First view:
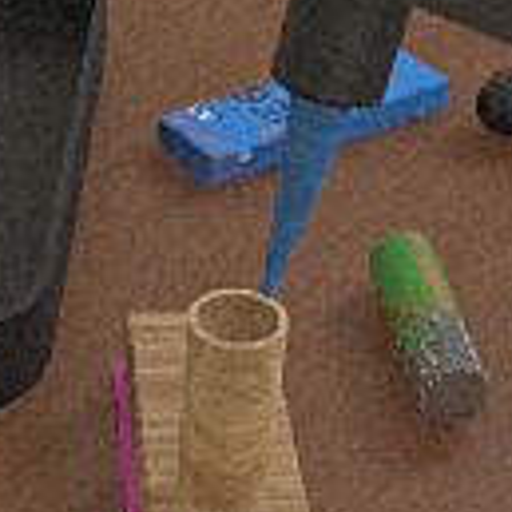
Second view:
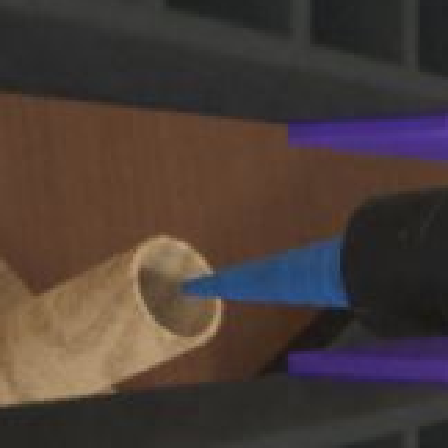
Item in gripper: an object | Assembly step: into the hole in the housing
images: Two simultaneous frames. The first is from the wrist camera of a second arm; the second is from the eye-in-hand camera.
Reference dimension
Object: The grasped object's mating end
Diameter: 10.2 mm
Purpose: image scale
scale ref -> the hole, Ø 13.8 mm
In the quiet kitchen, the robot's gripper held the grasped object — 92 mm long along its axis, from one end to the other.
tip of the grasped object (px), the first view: (266, 294)
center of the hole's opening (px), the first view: (238, 318)
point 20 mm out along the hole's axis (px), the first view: (248, 213)
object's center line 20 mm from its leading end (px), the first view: (299, 178)
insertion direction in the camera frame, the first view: [-0.02, 0.74, 0.68]
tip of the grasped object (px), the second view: (186, 288)
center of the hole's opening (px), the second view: (178, 290)
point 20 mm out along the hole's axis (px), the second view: (283, 240)
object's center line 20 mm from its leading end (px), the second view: (297, 277)
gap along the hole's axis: 5.3 mm
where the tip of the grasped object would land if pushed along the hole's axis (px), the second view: (159, 301)
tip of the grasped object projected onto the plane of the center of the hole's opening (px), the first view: (263, 321)
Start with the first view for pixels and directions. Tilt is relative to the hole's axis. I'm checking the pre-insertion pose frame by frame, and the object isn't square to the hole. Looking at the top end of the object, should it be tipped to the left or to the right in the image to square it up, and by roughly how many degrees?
To the left, about 9°
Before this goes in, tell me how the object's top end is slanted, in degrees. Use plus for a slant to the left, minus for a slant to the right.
-9°
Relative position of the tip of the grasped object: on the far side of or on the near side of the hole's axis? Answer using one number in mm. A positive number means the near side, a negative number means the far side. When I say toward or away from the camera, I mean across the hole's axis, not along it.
0.2
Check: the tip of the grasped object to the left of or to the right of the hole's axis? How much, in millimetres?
4.1 mm right
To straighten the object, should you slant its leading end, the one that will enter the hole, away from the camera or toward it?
away
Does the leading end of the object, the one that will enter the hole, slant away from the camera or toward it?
toward
